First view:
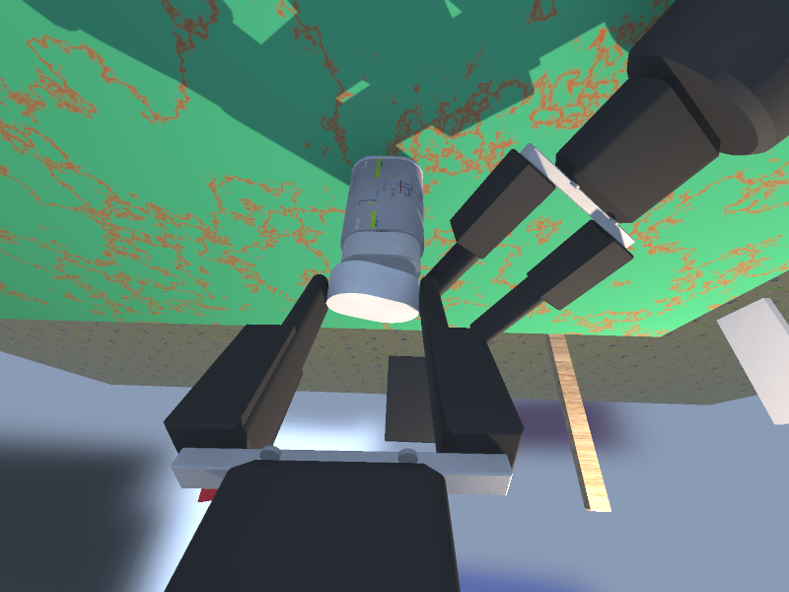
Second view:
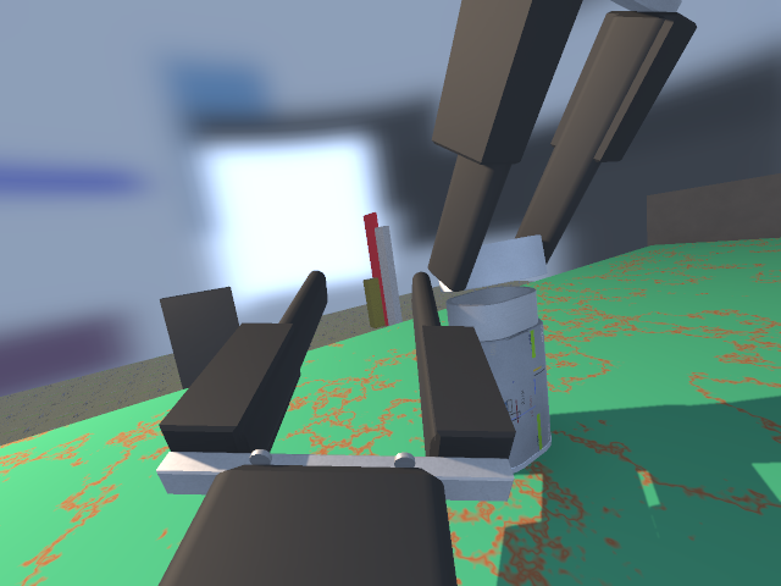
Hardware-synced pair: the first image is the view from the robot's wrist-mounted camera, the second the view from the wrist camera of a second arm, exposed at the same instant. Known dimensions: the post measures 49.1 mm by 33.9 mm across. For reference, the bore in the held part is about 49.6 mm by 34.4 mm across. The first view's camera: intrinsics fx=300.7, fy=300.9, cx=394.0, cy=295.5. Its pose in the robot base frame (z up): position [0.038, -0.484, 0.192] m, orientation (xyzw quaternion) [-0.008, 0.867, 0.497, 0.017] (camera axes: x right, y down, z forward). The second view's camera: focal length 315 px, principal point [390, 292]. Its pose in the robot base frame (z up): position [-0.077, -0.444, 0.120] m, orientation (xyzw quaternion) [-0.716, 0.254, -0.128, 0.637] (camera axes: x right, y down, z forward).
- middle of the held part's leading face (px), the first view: [376, 280]
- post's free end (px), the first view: [380, 271]
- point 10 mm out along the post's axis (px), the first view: [379, 285]
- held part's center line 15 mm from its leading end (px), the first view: [373, 303]
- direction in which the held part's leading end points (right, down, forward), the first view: [0.06, -0.92, 0.39]
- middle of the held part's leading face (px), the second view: [492, 282]
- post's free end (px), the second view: [490, 295]
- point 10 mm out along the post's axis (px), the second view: [488, 276]
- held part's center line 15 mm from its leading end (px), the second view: [486, 254]
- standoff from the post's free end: 6 mm
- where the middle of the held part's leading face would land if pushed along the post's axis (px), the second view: [493, 294]
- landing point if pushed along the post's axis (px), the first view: [376, 271]
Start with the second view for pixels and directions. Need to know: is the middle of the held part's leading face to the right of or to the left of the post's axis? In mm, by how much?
right, 1 mm
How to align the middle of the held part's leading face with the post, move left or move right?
left
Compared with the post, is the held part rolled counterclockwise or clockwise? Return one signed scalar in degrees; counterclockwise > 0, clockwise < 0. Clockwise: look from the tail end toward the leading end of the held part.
-27
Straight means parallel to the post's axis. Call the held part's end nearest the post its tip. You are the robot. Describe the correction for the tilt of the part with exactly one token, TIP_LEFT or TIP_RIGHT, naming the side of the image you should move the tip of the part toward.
TIP_LEFT
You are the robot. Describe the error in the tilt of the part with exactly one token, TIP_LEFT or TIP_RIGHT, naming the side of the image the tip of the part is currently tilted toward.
TIP_RIGHT
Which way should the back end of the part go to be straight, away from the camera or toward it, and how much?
Toward the camera, 6 degrees.
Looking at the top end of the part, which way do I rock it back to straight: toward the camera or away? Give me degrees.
Toward the camera, 6°
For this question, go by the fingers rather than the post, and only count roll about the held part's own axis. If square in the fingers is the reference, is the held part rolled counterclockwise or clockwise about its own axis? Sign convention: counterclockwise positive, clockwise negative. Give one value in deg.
-27
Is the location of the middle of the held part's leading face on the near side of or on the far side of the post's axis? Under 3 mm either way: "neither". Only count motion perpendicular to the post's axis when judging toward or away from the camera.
neither
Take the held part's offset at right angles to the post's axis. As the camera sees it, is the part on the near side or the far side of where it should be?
the far side
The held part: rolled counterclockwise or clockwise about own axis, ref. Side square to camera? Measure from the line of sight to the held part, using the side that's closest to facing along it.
counterclockwise
